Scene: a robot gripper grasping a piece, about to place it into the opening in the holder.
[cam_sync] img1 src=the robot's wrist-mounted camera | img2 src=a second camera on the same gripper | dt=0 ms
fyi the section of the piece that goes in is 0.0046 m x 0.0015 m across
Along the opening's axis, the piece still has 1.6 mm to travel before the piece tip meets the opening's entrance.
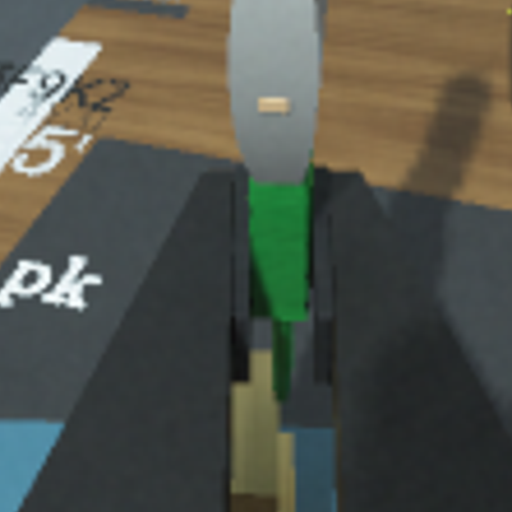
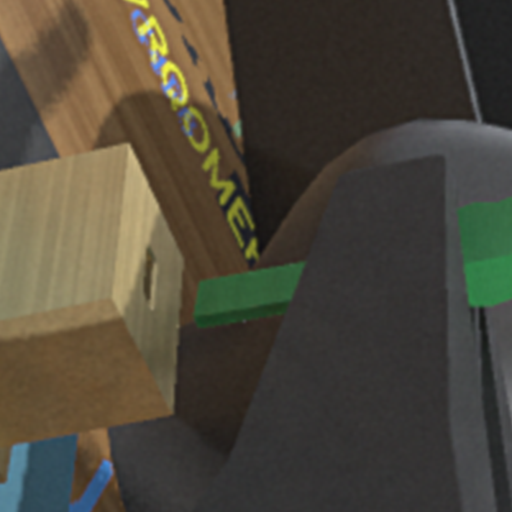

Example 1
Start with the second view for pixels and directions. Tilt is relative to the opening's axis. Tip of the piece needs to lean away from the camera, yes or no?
No
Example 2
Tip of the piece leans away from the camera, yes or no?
Yes
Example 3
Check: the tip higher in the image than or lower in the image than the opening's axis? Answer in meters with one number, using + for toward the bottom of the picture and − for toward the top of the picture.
+0.0031
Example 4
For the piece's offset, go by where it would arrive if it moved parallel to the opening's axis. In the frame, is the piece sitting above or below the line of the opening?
Below
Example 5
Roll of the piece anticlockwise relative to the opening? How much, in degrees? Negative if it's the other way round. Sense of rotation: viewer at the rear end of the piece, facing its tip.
-4.8
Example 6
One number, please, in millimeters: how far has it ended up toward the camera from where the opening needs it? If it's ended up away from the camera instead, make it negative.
-7.6 mm
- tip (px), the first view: (282, 383)
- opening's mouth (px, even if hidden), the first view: (204, 418)
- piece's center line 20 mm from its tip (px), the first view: (282, 238)
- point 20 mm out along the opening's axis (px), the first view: (202, 266)
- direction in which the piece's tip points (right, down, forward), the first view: [0.03, 0.75, 0.66]
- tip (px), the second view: (198, 304)
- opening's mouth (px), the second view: (150, 276)
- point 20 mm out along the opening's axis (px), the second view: (389, 227)
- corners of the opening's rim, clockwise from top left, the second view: (148, 244), (156, 262), (152, 309), (143, 291)
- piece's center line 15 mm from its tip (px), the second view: (367, 274)
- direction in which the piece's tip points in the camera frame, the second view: [-0.96, 0.19, 0.20]
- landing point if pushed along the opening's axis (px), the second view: (181, 308)
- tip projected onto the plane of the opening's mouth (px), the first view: (282, 394)
